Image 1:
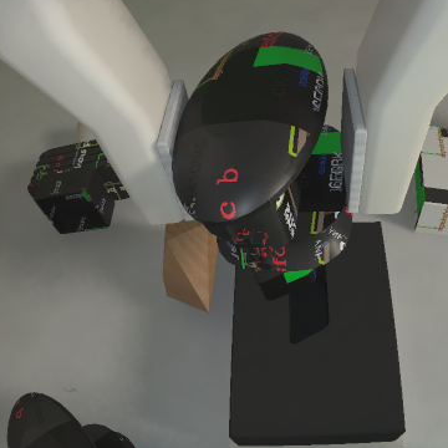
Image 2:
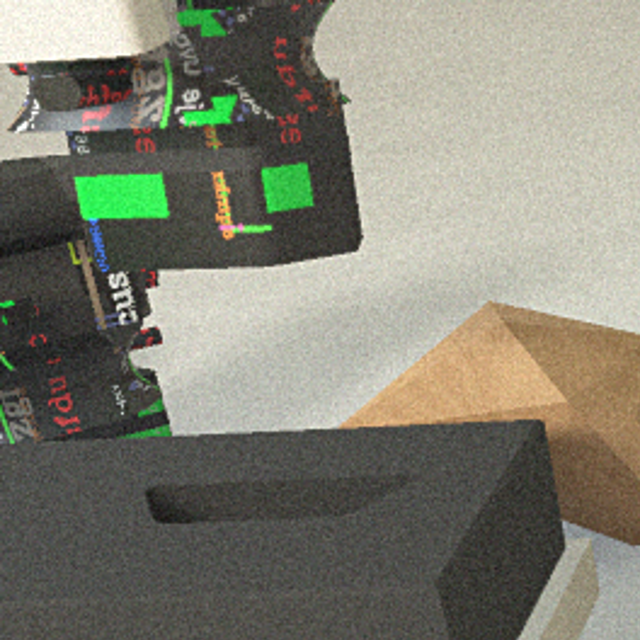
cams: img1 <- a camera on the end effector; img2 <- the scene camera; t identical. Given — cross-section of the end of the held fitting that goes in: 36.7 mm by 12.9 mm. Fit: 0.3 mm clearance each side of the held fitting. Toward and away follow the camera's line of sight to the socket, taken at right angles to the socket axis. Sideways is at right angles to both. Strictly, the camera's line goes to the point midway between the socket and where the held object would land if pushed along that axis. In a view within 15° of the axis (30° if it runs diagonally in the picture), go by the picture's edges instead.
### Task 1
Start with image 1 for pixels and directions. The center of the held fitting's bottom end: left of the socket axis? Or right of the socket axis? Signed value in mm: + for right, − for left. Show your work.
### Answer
Tip at (298, 245), socket at (308, 293)
Gap along the axis ≈ 31.0 mm
Pushed straight in, it lands at (301, 296)
Its miss has a component of 7.2 px left
Scale that way ≈ 2.9 px/mm
Offset = 7.2 / 2.9 = 2.5 mm
So: -2.5
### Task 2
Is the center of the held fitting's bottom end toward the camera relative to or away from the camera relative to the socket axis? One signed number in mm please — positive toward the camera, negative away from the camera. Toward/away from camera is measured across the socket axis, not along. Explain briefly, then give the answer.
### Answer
Image 1: tip at (298, 245), socket at (308, 293)
Image 2: tip at (209, 261), socket at (267, 499)
Let g be the gap along the axis, d the offset away from image 1's camera, and s the offset to the right in image 1
s ≈ -2.5 mm
In image 1 it looks 13.5 mm out along the axis: 0.47 g + 0.88 d + 0.02 s = 13.5
In image 2 it looks 30.0 mm out along the axis: 0.94 g - 0.14 d - 0.32 s = 30.0
Solving: g = 30.9 mm, d = -1.1 mm
So: 1.1
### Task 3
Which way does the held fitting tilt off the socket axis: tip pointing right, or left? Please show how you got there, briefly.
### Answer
Tip at (298, 245)
50 mm back along its center line: (252, 107)
If it were straight, that would be at (289, 103)
The difference has a component of 37.5 px left
At about 5.16 px/mm, that's 37.5 / 5.16 = 7.3 mm
Its rear end leans asin(7.3 / 50) = 8° that way, so its tip points right
So: Right
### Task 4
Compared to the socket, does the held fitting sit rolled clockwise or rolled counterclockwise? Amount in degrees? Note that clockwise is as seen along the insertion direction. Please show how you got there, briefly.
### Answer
Across its tip, its midline runs from (277, 245) to (319, 246)
Matched to the socket, that would run from (277, 248) to (319, 243)
So it's rolled about 9° clockwise
So: 9 degrees clockwise
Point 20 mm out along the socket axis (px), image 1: (307, 262)
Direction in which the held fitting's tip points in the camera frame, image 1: [0.20, 0.41, 0.89]
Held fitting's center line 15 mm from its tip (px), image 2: (187, 137)
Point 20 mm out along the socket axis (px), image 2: (232, 352)
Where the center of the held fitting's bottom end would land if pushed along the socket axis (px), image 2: (265, 492)
